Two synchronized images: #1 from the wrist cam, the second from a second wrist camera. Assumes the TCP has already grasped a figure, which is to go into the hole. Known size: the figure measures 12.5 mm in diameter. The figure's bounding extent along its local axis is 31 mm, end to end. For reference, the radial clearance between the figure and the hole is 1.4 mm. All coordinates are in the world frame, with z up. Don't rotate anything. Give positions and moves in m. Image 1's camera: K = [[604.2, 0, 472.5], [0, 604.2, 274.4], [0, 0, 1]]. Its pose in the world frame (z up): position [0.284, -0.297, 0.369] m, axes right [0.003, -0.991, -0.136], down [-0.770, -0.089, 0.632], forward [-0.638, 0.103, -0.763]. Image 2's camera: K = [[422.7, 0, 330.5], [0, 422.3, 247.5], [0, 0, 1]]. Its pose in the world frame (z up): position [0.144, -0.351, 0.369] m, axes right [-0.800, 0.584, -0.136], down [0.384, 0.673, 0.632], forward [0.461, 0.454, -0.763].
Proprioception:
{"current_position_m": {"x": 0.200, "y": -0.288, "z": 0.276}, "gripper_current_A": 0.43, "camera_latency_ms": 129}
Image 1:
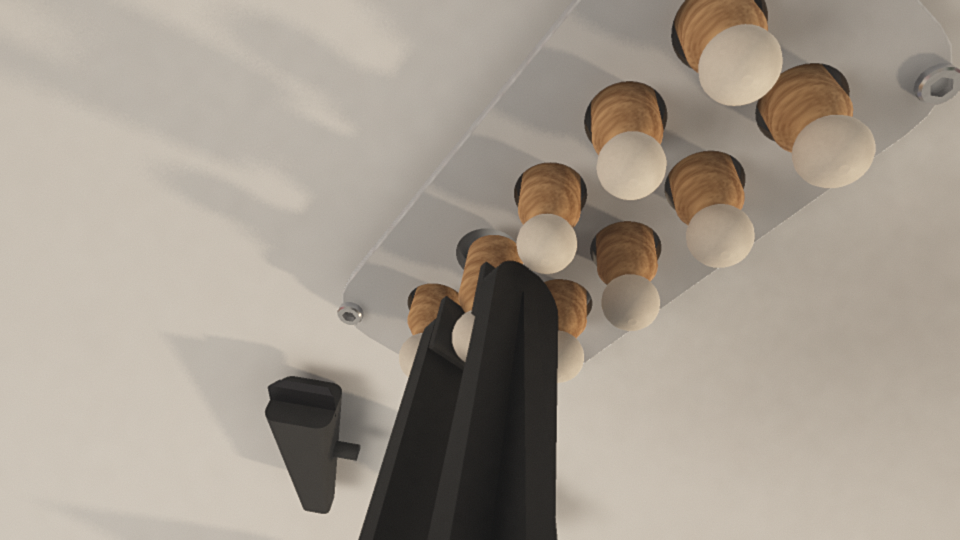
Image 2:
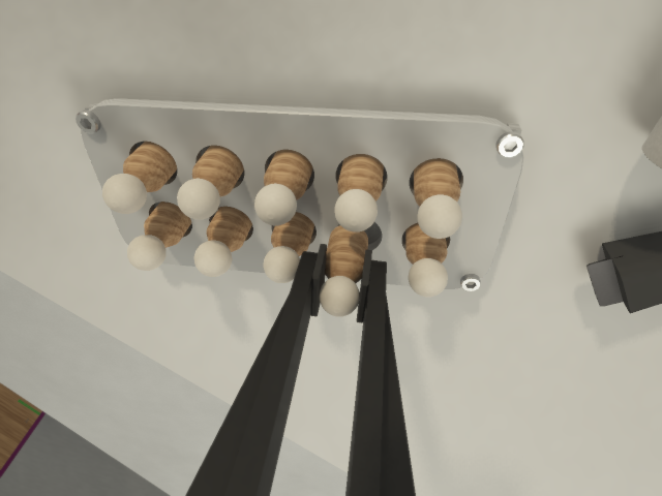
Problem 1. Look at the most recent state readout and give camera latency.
129 ms
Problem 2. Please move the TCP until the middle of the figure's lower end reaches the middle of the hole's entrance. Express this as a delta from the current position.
{"x": -0.002, "y": 0.002, "z": -0.003}
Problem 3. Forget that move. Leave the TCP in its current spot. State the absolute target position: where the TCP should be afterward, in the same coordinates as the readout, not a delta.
{"x": 0.200, "y": -0.288, "z": 0.276}
